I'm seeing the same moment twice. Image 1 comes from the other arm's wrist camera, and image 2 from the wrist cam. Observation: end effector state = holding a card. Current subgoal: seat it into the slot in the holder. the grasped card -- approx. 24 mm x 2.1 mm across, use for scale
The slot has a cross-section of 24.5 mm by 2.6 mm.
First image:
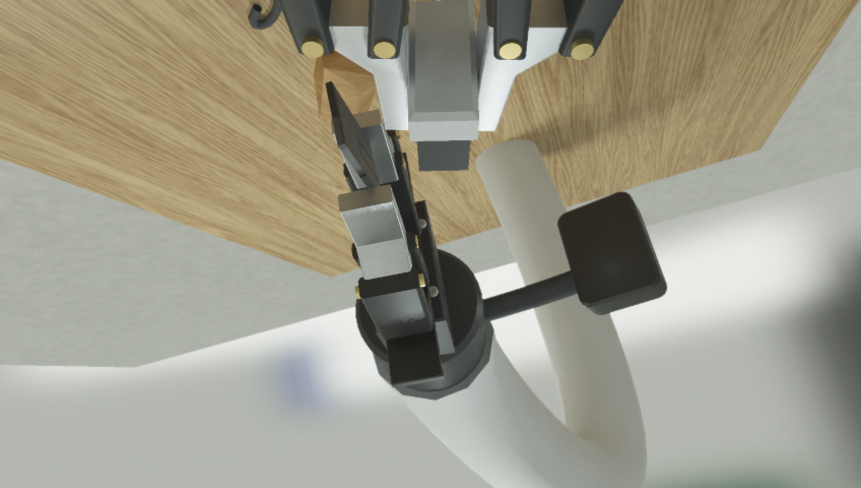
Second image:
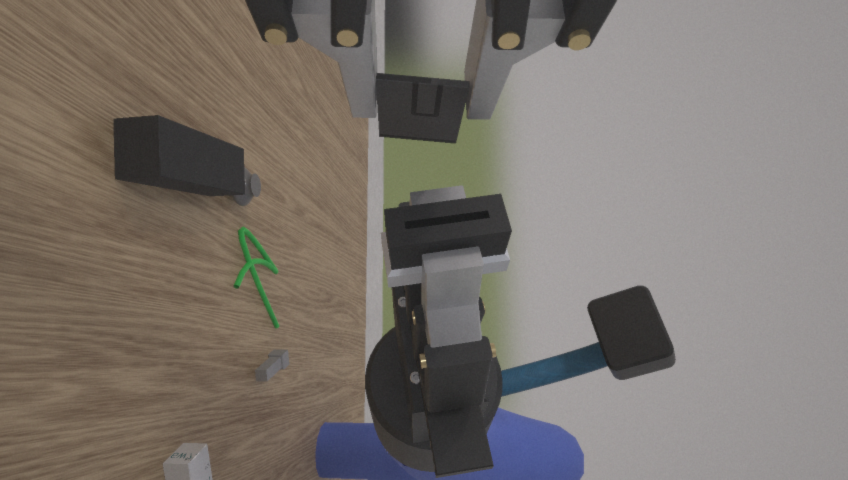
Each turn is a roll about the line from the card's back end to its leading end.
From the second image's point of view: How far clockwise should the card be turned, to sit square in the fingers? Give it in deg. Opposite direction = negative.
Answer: -5

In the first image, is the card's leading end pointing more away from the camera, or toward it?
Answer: Toward

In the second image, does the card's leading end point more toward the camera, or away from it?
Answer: Away

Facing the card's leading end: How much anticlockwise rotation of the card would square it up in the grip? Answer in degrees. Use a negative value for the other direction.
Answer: -5

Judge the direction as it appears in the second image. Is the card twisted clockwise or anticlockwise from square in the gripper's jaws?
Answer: Clockwise

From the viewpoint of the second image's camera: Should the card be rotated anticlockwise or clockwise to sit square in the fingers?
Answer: Anticlockwise
